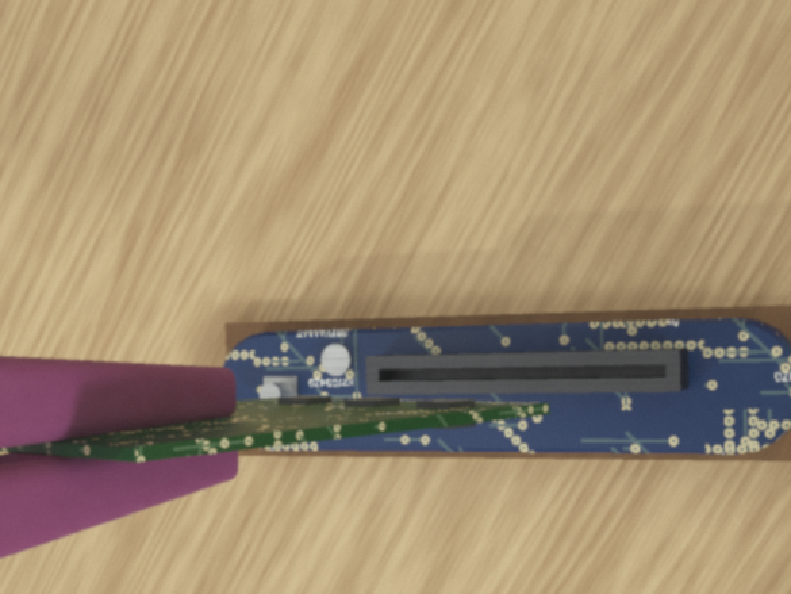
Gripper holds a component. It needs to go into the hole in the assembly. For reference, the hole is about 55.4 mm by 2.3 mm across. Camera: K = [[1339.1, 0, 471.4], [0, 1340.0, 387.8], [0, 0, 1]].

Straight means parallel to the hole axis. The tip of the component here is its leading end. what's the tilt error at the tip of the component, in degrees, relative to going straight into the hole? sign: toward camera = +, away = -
+19°
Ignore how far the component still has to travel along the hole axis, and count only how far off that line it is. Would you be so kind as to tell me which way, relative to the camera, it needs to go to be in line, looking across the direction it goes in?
Toward the camera
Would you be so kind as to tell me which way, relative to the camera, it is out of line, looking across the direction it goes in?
Away from the camera
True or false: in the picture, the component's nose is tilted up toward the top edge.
False
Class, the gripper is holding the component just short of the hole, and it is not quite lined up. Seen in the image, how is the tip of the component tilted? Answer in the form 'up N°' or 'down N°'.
down 3°
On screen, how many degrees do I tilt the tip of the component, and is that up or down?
3°, up
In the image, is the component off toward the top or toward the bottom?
Bottom
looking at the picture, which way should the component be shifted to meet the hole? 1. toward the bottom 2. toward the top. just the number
2
